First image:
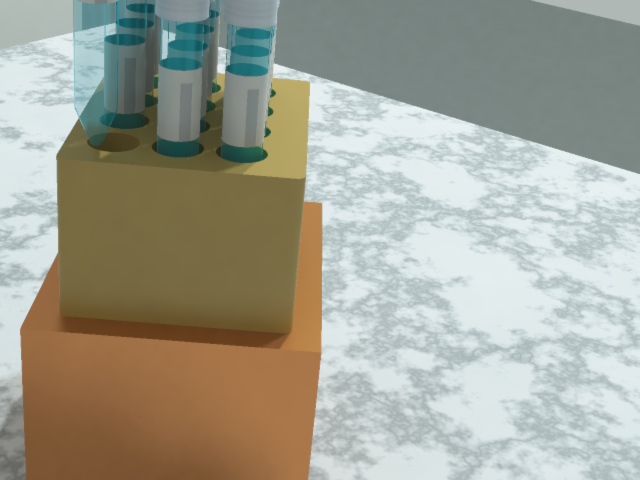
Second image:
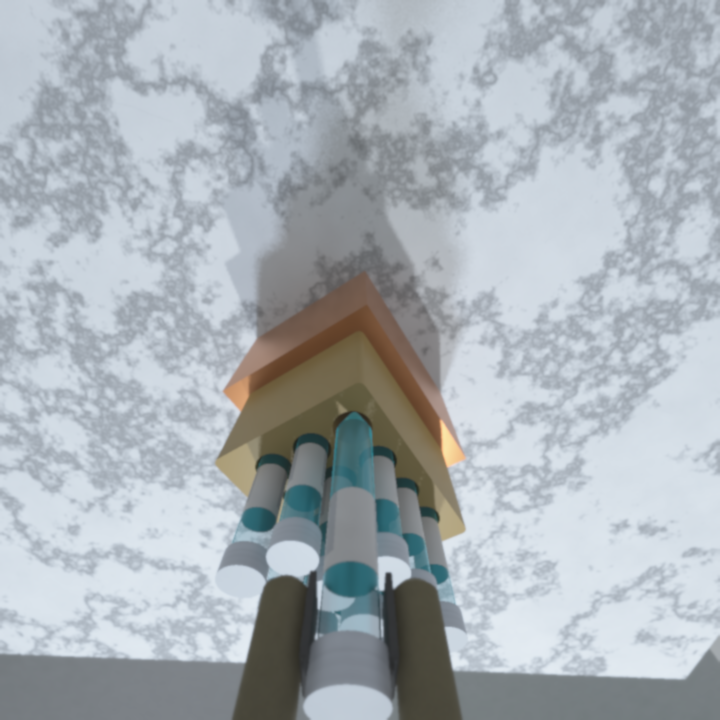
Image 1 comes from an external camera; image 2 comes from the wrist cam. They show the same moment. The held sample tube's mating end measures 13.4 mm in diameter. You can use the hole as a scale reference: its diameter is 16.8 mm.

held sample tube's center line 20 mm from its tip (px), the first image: (96, 82)

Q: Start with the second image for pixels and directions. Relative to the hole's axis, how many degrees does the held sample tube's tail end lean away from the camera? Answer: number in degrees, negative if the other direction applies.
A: 0

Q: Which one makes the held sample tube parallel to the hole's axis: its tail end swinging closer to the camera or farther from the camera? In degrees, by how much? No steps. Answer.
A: 0°
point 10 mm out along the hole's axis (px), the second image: (352, 443)

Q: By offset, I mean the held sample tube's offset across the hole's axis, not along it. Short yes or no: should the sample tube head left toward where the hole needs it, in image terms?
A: Yes

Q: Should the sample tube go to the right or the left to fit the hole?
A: It should go to the left.
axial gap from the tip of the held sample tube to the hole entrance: 1.2 mm
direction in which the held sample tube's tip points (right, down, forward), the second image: [0.01, -0.42, 0.91]
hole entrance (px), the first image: (113, 142)
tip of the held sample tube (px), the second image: (354, 415)
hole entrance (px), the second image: (352, 428)
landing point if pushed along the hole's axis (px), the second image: (354, 413)
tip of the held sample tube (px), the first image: (96, 143)
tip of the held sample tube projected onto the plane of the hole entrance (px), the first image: (96, 147)

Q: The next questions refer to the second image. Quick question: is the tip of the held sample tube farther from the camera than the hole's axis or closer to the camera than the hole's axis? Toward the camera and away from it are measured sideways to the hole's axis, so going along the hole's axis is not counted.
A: closer

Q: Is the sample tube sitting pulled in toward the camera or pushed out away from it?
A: Pulled in toward the camera, 7.1 mm.

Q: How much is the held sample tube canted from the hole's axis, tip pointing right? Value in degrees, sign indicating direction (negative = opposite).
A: 0
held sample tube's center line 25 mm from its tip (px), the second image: (353, 456)
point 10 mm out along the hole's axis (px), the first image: (113, 112)
